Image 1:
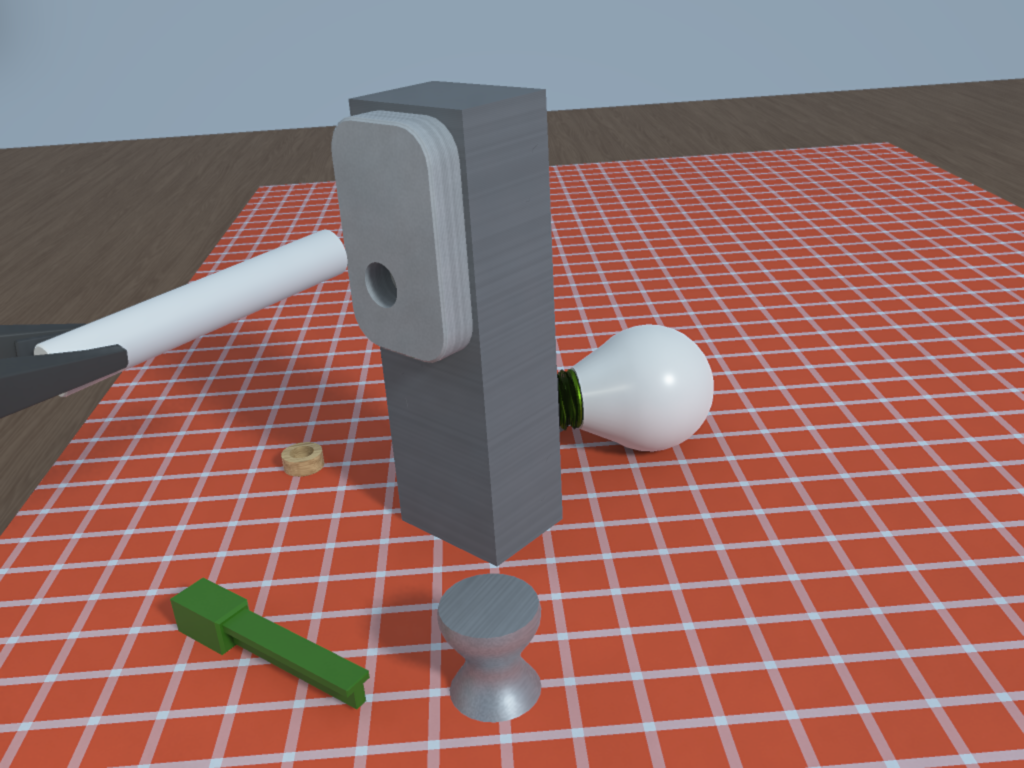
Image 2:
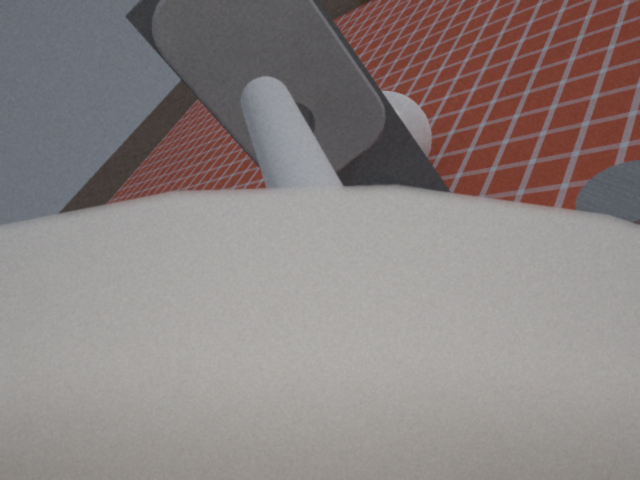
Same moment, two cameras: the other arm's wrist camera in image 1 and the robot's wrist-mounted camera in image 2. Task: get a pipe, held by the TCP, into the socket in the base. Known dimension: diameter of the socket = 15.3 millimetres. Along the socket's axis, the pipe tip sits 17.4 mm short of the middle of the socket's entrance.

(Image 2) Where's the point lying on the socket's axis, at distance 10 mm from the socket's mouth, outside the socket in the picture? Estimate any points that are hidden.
(296, 135)

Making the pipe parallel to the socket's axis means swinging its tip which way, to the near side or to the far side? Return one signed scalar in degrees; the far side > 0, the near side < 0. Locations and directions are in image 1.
+1

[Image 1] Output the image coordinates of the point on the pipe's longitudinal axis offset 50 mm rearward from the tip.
(188, 312)

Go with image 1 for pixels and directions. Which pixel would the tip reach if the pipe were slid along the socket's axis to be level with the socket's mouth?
(374, 237)

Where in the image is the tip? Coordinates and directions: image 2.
(265, 101)

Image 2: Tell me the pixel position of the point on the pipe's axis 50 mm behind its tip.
(296, 172)

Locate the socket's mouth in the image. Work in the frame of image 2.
(291, 125)

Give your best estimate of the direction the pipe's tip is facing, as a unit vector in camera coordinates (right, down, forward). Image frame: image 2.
[-0.21, -0.50, 0.84]

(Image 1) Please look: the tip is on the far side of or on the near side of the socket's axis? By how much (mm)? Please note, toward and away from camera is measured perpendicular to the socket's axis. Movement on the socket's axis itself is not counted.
near side, 6.1 mm

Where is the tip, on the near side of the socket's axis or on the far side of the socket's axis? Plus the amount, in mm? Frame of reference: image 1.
near side, 6.1 mm

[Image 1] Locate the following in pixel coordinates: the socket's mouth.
(380, 285)

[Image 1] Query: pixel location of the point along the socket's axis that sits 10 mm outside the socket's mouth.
(357, 294)

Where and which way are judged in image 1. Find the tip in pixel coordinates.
(331, 252)

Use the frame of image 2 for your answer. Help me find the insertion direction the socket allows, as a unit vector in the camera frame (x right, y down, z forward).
[-0.17, -0.47, 0.87]

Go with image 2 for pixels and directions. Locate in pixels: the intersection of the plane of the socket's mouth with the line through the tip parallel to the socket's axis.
(260, 86)

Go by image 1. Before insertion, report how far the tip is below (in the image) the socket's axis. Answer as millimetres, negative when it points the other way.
-14.7

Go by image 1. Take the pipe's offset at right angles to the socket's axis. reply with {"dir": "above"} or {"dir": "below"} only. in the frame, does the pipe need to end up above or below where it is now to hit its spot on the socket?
{"dir": "below"}

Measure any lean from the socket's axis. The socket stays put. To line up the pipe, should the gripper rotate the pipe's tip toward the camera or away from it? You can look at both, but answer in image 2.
Rotate the tip 3° away from the camera.
